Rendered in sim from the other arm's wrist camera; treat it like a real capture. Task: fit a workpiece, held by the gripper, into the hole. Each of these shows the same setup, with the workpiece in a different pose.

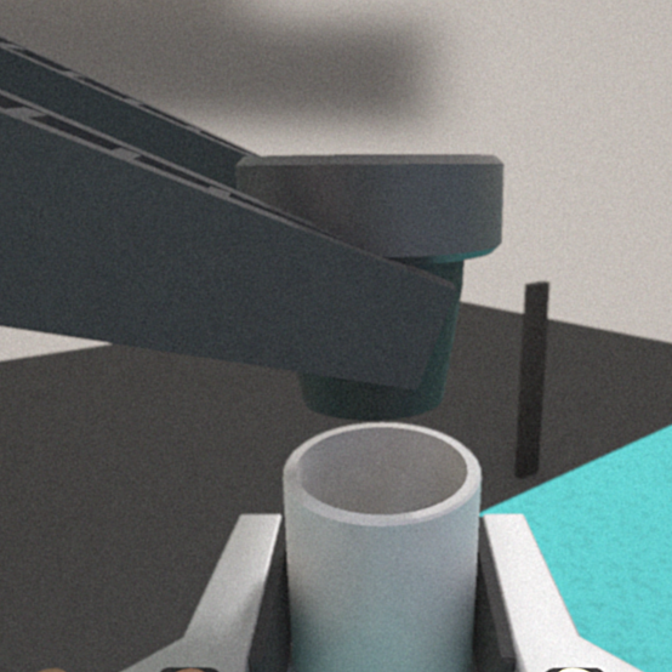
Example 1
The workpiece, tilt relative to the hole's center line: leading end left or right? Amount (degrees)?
0 deg

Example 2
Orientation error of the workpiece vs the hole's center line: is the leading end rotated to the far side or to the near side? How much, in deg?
6 deg to the near side

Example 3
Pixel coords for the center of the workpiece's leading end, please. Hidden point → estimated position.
(372, 396)

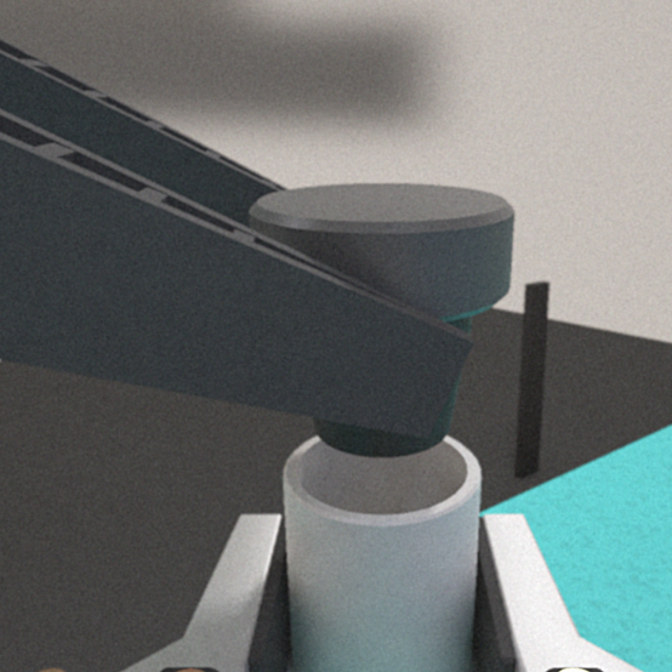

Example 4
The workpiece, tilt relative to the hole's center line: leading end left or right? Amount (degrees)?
0 deg

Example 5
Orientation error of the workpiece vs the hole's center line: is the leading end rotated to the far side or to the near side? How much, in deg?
0 deg

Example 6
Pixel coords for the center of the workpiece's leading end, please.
(382, 424)

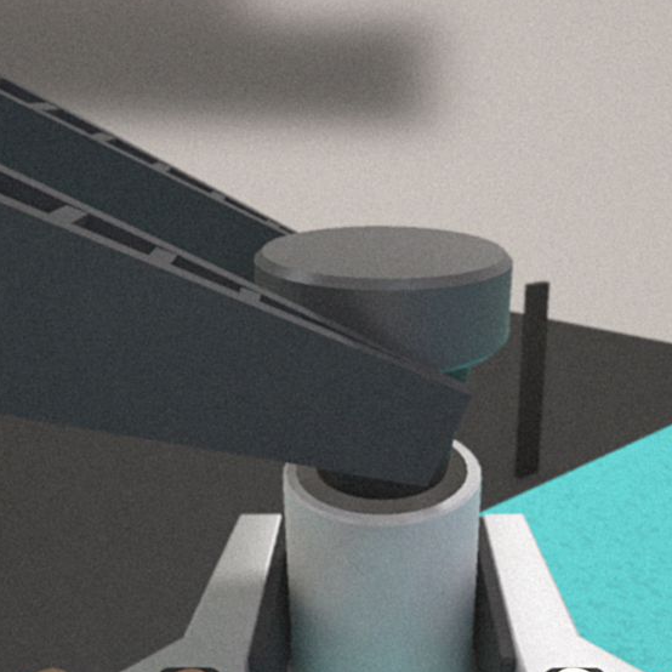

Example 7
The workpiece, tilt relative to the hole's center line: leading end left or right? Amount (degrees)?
1 deg left

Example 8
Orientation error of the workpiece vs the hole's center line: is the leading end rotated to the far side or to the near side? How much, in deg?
0 deg

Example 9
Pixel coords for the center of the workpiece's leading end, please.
(381, 464)

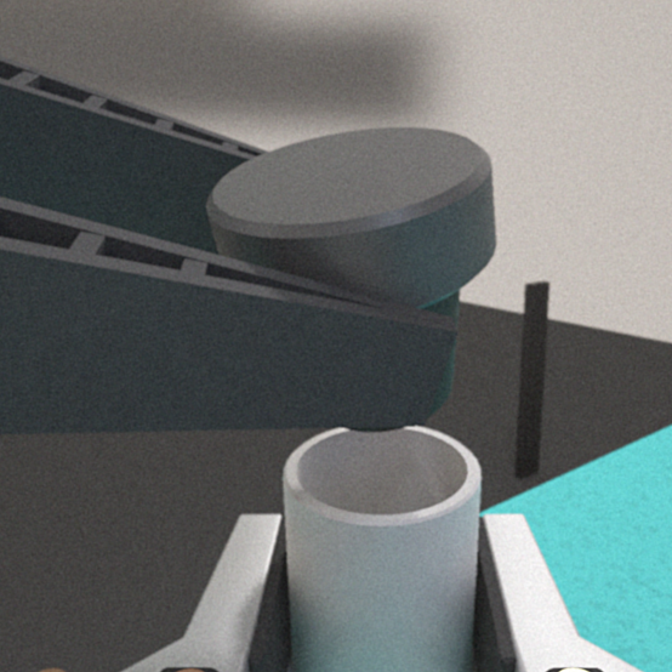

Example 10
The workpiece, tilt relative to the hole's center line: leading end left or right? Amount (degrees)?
8 deg right

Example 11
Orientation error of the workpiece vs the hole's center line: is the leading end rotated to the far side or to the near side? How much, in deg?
12 deg to the far side

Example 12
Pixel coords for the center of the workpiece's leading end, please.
(384, 388)
